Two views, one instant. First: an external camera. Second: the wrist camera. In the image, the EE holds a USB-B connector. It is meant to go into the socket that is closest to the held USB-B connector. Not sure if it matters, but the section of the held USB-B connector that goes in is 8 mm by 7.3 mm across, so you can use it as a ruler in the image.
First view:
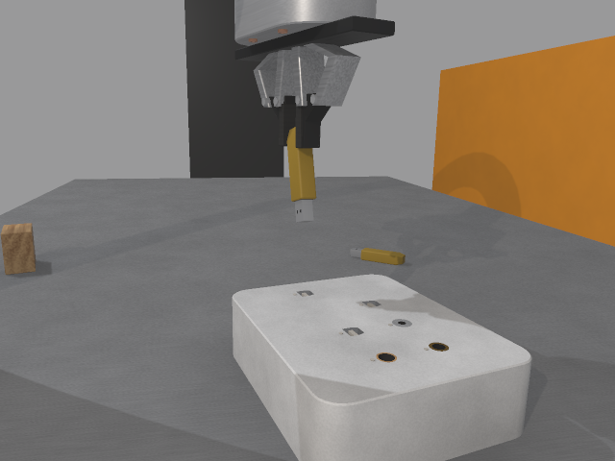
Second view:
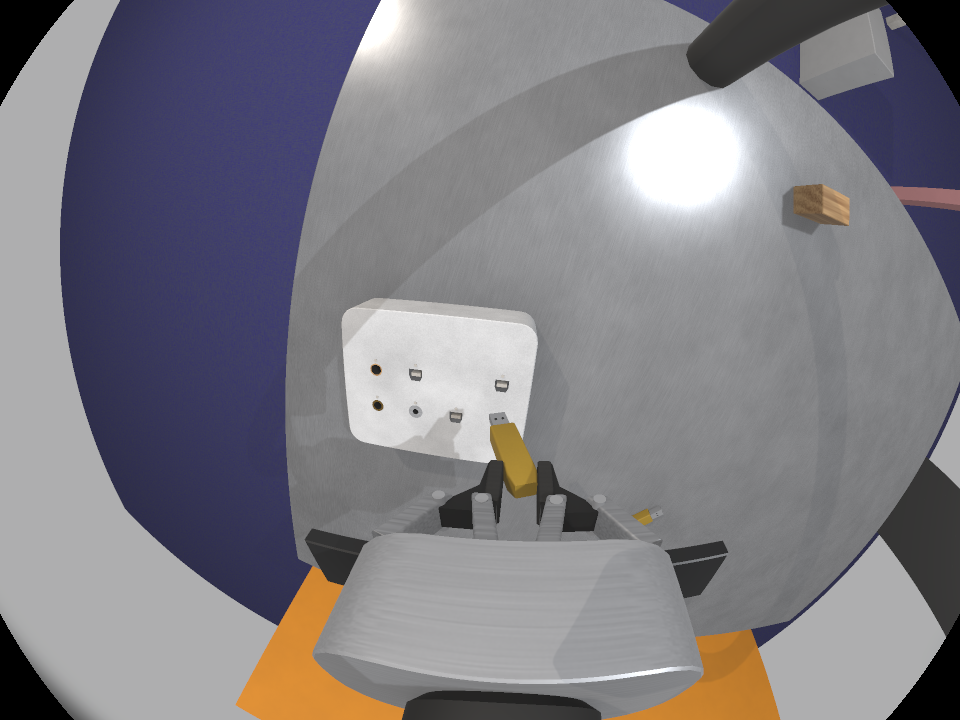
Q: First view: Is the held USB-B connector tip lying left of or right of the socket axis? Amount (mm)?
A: 0.8 mm left
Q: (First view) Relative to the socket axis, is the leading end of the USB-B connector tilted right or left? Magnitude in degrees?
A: 5.4° right
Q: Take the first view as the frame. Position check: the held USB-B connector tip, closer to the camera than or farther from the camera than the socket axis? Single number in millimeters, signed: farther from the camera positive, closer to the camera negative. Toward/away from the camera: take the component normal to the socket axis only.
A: -0.3
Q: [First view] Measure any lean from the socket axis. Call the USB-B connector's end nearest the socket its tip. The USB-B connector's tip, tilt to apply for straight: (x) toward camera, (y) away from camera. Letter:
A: y
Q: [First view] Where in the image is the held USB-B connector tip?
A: (305, 221)
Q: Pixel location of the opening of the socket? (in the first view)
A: (305, 293)
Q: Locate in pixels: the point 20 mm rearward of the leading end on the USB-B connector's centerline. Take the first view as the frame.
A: (302, 185)
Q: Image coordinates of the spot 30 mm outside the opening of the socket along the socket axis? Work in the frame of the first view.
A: (306, 242)
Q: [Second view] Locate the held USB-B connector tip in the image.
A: (496, 418)
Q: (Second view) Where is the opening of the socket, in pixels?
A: (501, 386)
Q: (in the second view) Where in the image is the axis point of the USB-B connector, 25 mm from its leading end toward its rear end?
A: (508, 448)
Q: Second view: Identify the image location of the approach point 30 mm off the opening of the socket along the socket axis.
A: (498, 409)
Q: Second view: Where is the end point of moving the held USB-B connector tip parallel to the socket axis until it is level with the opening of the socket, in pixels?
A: (501, 384)
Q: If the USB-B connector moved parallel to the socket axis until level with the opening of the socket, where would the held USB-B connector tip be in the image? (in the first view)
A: (304, 293)
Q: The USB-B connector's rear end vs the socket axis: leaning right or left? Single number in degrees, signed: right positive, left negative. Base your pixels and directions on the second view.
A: 17.2
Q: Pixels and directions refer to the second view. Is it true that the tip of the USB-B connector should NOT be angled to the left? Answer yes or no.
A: yes
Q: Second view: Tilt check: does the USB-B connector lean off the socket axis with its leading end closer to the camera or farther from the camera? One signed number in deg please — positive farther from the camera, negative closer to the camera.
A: -1.3
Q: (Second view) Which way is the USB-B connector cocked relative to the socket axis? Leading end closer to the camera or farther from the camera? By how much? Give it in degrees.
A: 1.3° closer
